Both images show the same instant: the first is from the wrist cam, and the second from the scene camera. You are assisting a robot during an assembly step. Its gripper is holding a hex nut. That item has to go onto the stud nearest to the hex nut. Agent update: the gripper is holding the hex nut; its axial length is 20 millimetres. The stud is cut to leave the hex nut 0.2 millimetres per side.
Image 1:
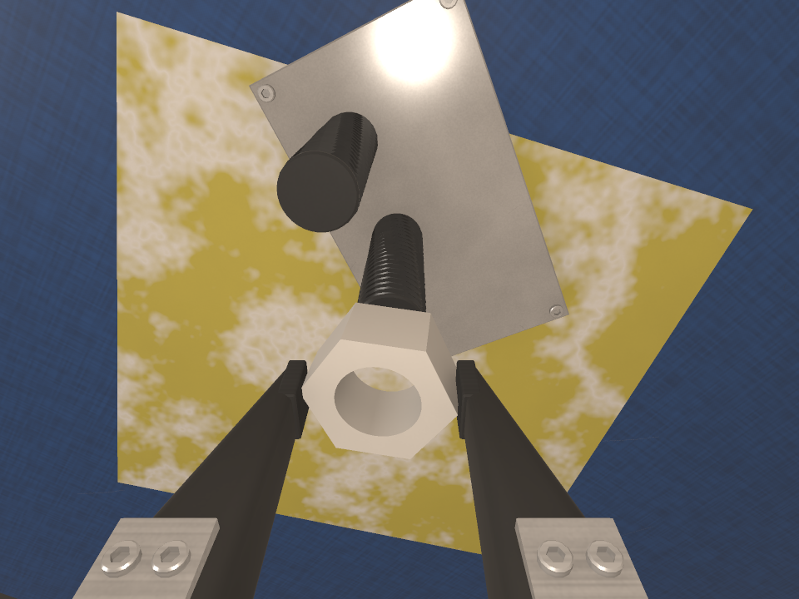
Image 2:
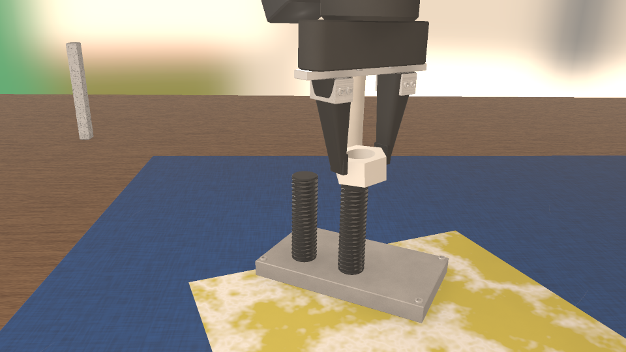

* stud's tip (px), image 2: (354, 184)
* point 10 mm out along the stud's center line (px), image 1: (388, 344)
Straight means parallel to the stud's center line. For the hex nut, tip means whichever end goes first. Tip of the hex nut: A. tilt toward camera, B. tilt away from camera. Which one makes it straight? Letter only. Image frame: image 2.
A
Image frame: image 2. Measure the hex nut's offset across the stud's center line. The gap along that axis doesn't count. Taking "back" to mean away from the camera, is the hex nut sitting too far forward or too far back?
too far forward
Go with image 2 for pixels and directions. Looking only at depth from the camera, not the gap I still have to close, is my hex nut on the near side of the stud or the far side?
It's on the near side.
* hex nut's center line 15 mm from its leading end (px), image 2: (360, 160)
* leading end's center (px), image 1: (387, 360)
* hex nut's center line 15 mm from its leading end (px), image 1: (380, 390)
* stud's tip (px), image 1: (389, 327)
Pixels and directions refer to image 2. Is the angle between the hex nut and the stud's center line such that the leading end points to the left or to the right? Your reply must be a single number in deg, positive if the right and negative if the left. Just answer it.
4
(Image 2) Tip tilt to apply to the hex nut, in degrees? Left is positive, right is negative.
+4°
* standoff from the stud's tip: 8.4 mm
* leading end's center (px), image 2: (360, 177)
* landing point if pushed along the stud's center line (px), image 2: (360, 186)
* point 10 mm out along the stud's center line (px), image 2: (355, 172)
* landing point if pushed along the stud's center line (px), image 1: (389, 345)
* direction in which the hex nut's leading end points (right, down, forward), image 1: [0.11, -0.47, 0.87]
